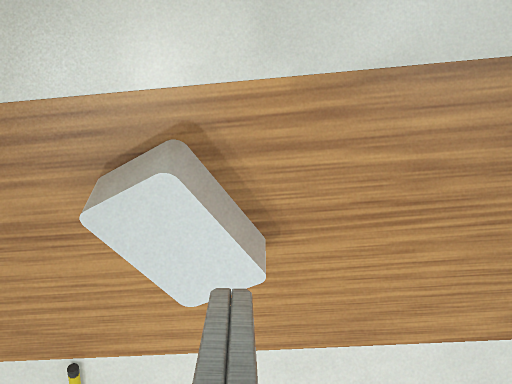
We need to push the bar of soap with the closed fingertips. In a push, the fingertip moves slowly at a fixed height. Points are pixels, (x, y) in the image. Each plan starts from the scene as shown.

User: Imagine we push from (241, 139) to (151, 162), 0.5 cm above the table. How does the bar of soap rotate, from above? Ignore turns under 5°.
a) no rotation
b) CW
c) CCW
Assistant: c

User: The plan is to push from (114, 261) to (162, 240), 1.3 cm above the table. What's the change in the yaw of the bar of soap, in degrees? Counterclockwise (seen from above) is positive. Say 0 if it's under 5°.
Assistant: 0

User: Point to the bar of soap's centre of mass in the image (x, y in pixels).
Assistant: (183, 232)

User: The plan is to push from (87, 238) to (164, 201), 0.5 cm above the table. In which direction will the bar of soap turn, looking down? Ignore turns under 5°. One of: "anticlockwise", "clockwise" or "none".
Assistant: clockwise

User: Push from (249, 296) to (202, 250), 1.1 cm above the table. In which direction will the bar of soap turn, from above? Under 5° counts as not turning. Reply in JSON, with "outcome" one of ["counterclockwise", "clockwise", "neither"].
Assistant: {"outcome": "neither"}

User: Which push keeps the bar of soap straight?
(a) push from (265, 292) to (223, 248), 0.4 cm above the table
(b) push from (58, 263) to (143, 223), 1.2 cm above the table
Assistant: (a)

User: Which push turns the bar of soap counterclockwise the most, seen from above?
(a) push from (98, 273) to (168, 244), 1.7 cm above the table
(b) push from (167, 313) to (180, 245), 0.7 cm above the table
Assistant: (b)

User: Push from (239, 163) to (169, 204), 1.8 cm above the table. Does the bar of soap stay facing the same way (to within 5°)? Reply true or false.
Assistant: false

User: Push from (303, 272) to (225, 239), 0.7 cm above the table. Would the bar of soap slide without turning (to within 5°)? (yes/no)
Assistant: yes

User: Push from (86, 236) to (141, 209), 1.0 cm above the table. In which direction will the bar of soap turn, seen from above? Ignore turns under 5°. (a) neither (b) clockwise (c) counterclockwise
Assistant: b
